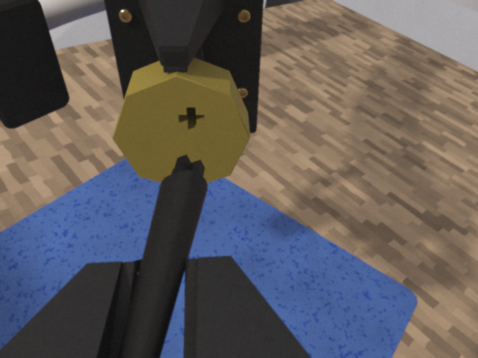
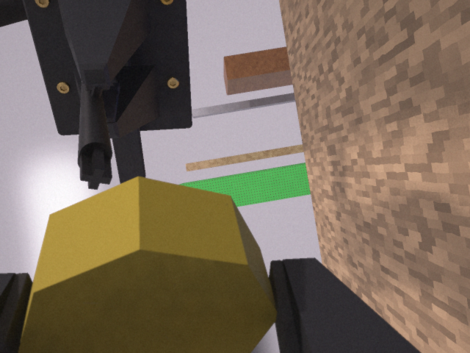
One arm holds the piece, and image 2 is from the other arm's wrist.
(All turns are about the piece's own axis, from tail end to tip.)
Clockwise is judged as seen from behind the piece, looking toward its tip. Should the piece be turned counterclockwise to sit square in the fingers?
No

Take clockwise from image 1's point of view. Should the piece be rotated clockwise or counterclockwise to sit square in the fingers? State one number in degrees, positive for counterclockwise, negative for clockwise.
-23
